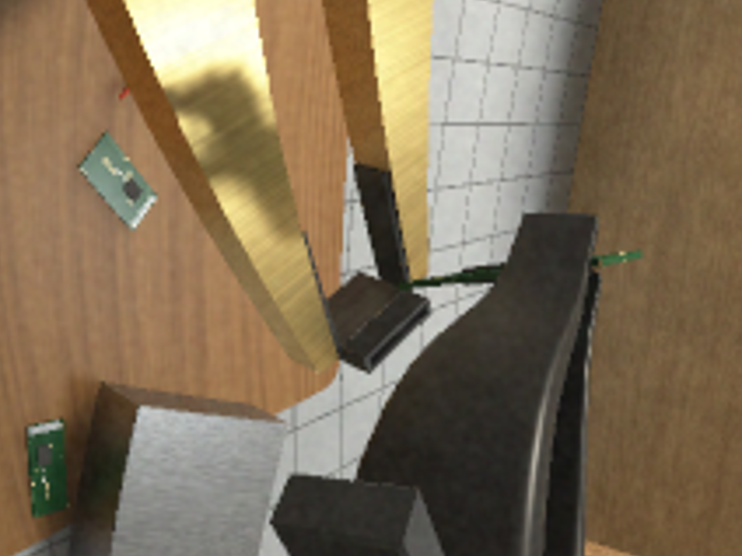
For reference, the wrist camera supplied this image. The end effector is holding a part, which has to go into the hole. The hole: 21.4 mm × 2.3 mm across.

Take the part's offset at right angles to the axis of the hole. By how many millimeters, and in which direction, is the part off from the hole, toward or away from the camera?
14.0 mm toward the camera
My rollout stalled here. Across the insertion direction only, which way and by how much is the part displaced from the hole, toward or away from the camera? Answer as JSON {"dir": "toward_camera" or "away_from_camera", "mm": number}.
{"dir": "toward_camera", "mm": 14.0}
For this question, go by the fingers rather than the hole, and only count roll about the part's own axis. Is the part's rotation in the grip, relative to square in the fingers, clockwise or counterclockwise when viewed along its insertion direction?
Clockwise
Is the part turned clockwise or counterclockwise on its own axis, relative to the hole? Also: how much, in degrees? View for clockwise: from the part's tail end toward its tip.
clockwise, 29.4°
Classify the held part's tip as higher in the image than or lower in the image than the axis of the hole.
higher
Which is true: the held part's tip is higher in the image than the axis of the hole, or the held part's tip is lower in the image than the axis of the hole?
higher
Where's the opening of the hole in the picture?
[399, 335]
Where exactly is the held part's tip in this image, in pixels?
[427, 281]
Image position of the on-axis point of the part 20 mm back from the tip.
[507, 271]
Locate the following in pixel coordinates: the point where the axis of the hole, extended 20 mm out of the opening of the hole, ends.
[467, 362]
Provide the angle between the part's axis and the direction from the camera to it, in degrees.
54.2°
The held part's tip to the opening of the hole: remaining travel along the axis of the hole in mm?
12.3 mm
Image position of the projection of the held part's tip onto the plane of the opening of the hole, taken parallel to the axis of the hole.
[384, 266]
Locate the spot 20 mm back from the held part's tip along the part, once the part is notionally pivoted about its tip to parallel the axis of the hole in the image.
[503, 309]
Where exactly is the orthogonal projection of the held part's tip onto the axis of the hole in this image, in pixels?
[440, 351]
